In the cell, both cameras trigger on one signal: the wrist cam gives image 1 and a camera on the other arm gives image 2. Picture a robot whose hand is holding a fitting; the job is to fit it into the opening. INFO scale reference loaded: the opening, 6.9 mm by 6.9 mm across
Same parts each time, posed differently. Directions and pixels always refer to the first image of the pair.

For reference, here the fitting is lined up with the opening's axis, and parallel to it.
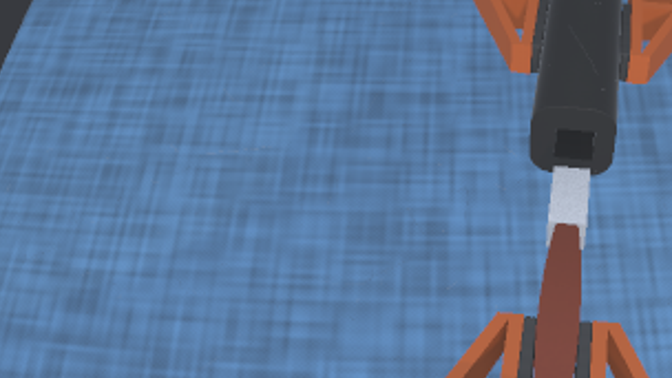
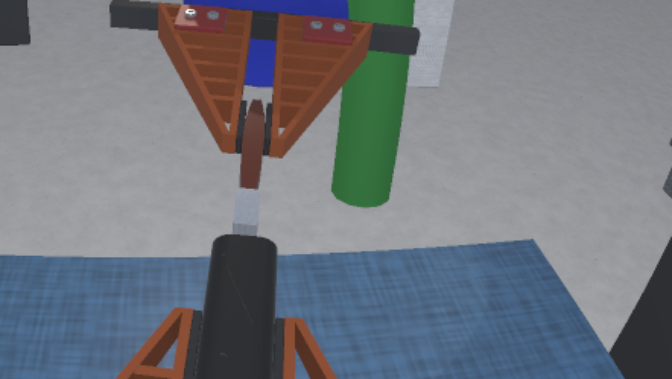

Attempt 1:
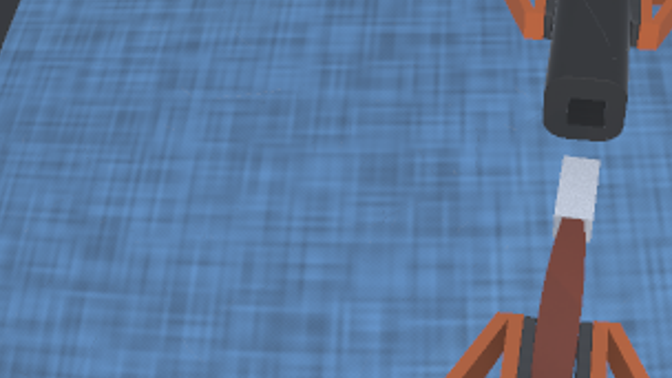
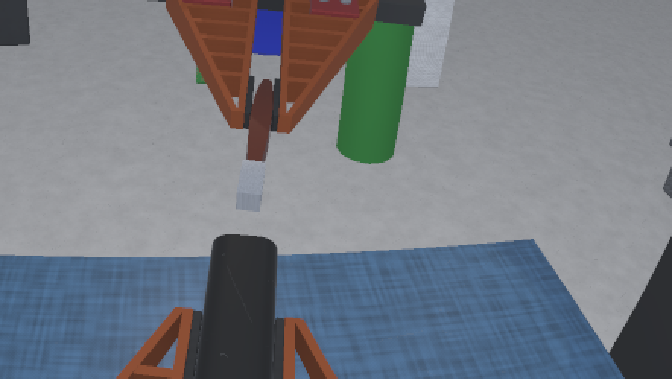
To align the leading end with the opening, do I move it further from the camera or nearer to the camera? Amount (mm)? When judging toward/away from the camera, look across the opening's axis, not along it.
further, 3.1 mm
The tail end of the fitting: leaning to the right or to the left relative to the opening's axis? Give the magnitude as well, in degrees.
left, 3 degrees
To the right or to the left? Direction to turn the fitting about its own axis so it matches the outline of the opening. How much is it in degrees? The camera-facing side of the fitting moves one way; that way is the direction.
0 degrees
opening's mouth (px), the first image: (586, 112)

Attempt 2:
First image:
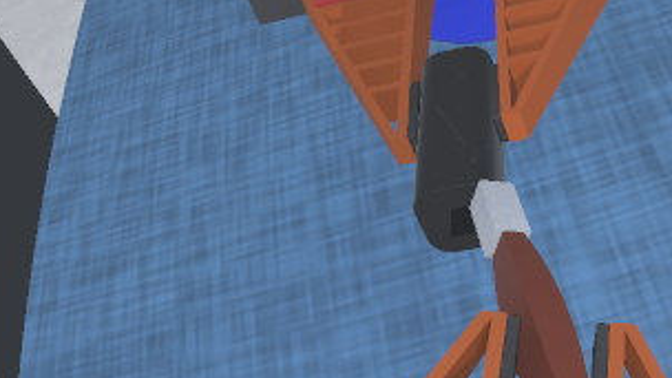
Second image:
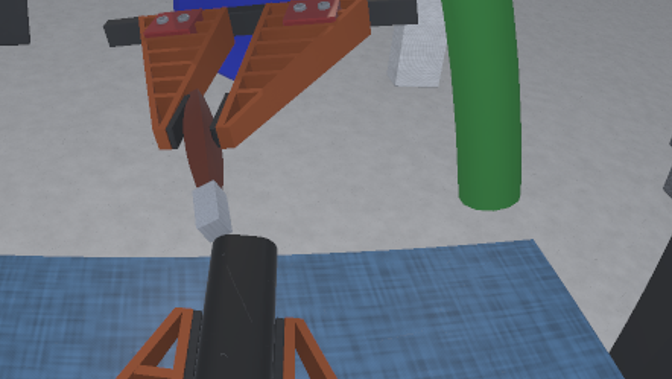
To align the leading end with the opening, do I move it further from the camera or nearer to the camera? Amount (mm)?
further, 8.4 mm
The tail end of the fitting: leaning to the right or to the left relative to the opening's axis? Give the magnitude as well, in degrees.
right, 11 degrees
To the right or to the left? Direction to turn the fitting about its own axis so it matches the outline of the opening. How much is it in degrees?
left, 32 degrees
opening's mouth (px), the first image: (464, 221)

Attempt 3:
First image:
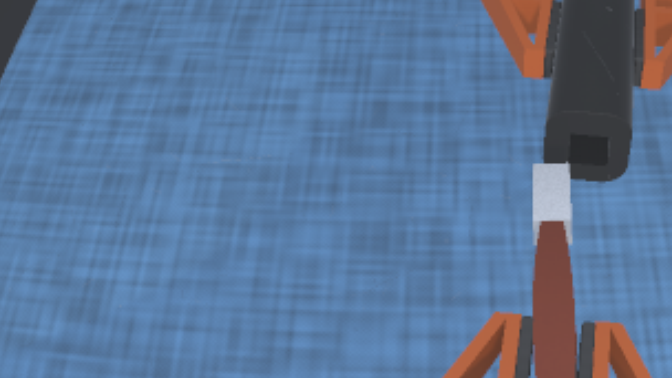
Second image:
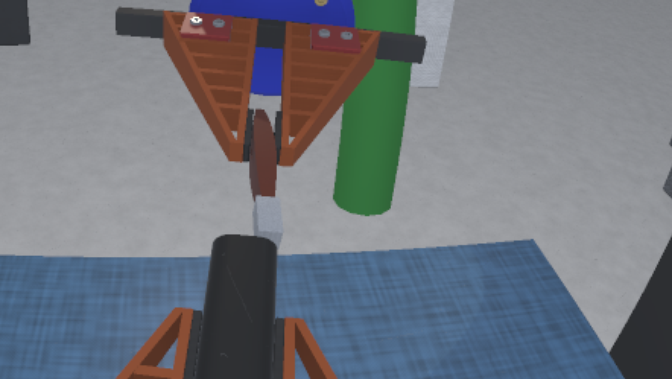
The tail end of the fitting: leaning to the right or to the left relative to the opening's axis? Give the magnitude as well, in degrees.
right, 5 degrees
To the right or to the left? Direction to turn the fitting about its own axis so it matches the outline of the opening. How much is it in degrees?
right, 5 degrees
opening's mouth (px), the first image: (589, 150)
